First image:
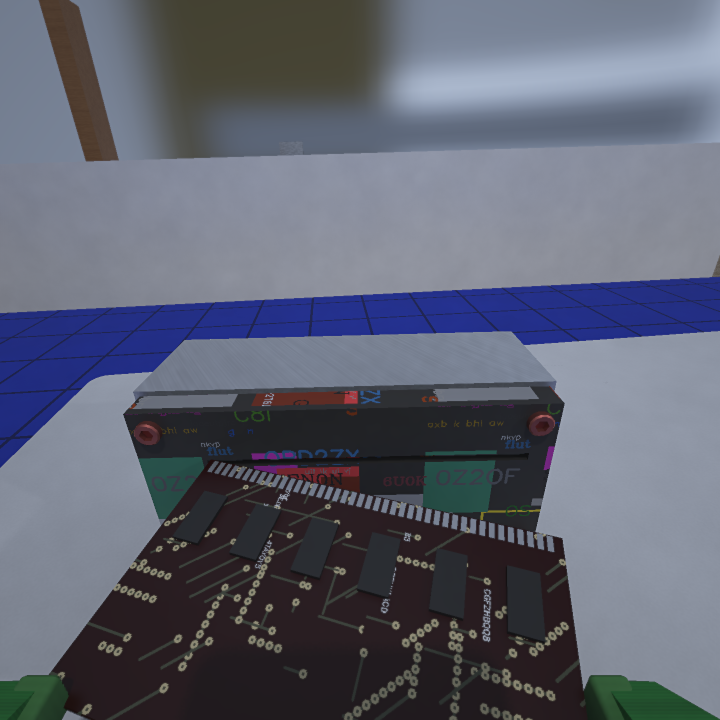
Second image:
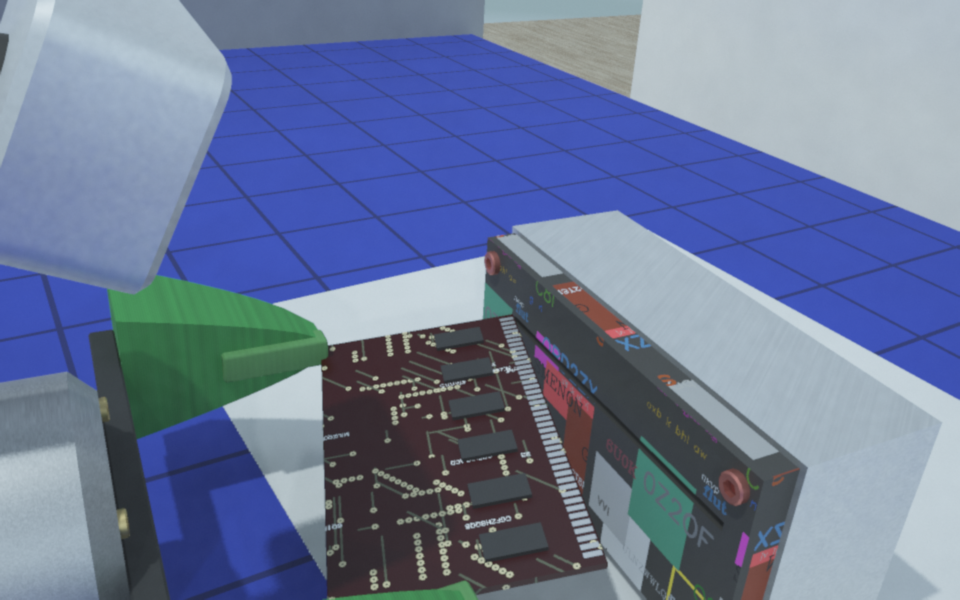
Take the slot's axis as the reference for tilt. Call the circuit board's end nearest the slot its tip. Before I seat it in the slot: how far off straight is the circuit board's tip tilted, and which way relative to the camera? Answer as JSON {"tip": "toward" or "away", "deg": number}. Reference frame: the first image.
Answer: {"tip": "toward", "deg": 9}

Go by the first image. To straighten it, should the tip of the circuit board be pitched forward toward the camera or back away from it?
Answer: The tip should be pitched back away from the camera.

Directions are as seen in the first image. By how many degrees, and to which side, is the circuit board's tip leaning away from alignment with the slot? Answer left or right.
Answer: 16 degrees, right

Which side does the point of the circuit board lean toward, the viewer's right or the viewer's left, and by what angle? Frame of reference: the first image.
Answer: The viewer's right, 16°

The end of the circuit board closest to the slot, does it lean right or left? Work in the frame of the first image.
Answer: It leans right.

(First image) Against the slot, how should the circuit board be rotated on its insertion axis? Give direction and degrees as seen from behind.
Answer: Anticlockwise 2°
